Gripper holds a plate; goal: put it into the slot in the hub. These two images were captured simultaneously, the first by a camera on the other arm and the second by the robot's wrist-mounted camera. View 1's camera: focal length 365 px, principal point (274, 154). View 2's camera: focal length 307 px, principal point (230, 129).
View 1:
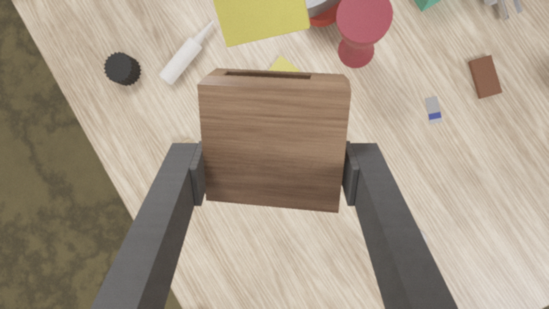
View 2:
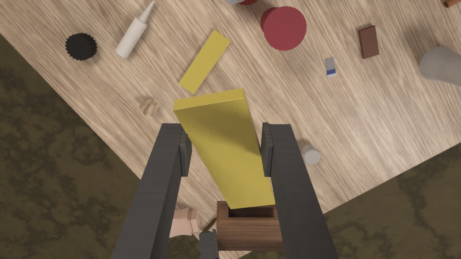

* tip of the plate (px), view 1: (268, 36)
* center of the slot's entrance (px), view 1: (267, 74)
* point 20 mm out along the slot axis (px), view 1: (268, 3)
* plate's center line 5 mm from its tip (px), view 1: (263, 19)
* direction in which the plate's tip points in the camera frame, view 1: [0.24, 0.87, 0.43]
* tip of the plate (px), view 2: (252, 202)
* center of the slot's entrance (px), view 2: (251, 212)
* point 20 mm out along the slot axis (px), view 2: (253, 195)
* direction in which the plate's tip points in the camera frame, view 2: [0.23, 0.60, 0.77]
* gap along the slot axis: 1.10 cm
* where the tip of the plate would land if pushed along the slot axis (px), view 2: (251, 211)
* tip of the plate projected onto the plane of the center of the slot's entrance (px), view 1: (267, 74)

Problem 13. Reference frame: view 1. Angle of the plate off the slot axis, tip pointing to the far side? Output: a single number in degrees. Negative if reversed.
1

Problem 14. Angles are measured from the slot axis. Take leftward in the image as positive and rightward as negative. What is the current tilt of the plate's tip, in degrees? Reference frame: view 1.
-15°

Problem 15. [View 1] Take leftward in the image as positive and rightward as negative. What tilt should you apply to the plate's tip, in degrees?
15°

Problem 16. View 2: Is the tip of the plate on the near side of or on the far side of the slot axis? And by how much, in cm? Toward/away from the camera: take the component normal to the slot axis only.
0.02 cm to the far side
